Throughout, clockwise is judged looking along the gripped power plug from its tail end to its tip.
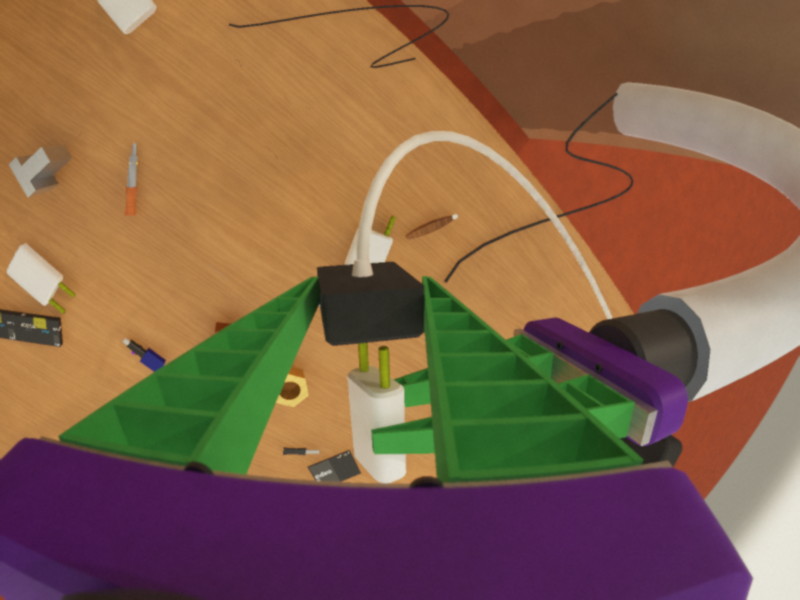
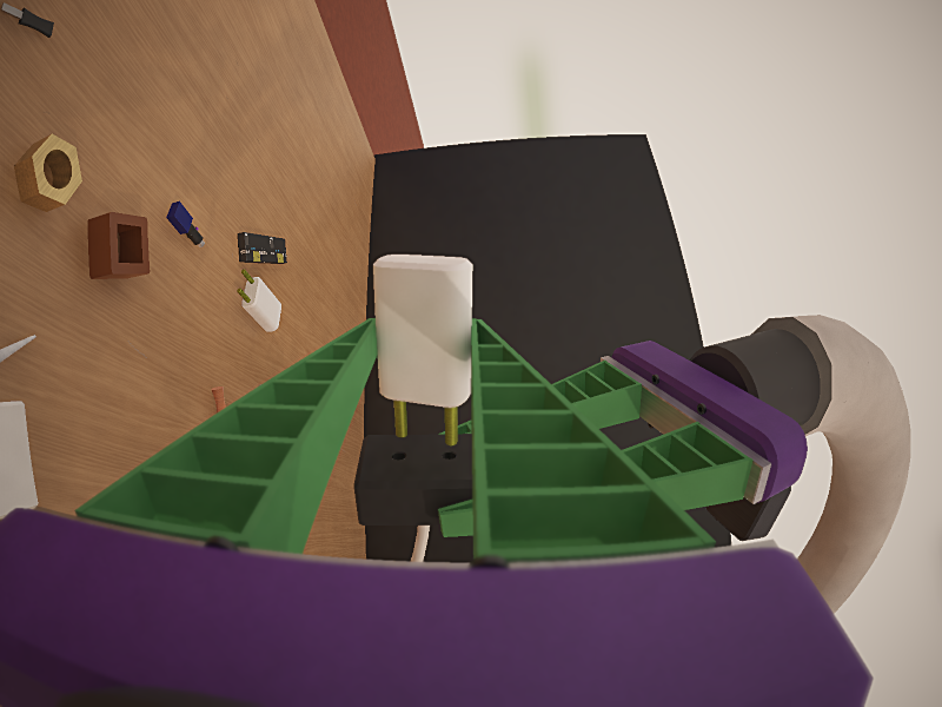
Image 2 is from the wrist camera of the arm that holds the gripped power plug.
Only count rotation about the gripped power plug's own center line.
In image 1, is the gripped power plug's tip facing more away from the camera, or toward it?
toward
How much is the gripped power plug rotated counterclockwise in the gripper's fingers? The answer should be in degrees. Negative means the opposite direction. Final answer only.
-15
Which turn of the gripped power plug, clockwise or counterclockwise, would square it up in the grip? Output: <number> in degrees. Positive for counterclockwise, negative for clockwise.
15
